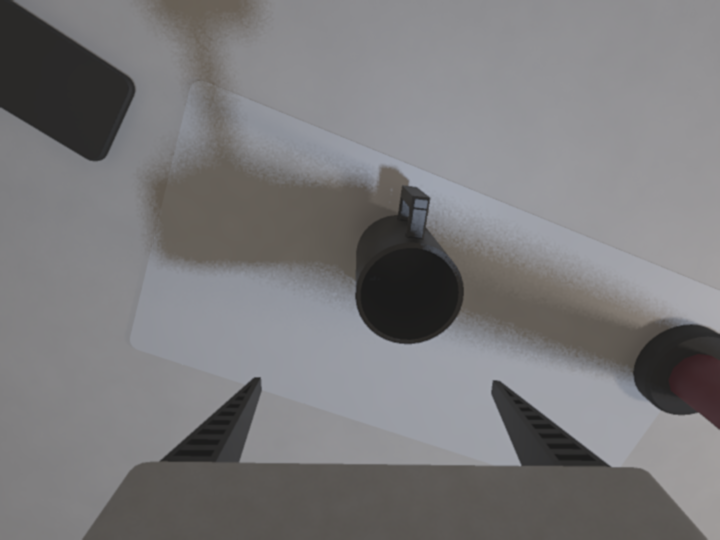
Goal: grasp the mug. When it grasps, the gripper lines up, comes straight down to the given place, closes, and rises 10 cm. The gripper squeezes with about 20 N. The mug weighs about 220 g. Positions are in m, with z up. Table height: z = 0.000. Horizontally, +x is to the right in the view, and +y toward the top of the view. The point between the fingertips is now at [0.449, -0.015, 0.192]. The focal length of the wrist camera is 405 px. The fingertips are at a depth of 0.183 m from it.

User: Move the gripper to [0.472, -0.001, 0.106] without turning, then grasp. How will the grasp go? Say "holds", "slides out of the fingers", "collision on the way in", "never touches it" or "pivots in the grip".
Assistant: never touches it

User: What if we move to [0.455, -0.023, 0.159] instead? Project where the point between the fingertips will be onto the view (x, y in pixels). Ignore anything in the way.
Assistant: [385, 362]

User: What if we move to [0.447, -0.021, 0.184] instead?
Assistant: [370, 386]

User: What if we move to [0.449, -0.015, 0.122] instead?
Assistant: [371, 319]

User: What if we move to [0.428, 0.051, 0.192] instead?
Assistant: [325, 243]

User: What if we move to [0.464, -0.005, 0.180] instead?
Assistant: [407, 352]

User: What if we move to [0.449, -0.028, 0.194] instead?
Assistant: [376, 411]

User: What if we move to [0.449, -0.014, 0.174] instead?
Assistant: [375, 363]

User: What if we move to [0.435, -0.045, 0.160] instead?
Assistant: [346, 399]
